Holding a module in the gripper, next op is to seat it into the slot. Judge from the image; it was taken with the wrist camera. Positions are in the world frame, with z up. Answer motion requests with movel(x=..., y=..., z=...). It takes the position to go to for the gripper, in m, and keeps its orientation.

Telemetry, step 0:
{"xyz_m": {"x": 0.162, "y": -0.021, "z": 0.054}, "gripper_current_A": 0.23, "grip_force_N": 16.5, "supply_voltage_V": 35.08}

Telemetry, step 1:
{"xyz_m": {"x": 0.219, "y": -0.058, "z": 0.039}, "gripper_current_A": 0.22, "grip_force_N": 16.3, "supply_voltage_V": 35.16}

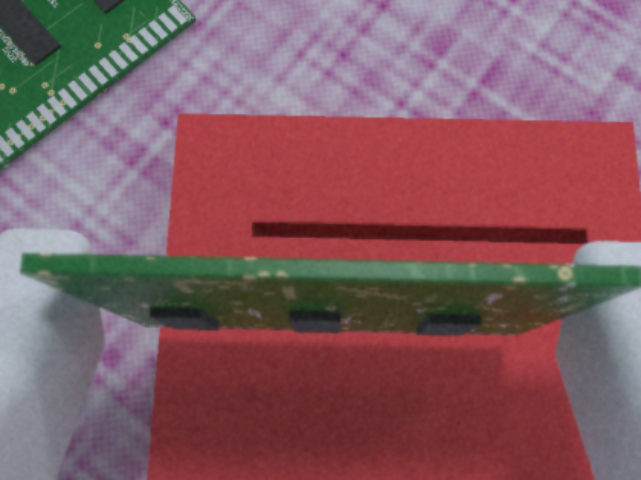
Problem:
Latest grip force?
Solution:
16.3 N
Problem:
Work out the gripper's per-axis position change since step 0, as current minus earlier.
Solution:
{"x": 0.057, "y": -0.037, "z": -0.015}
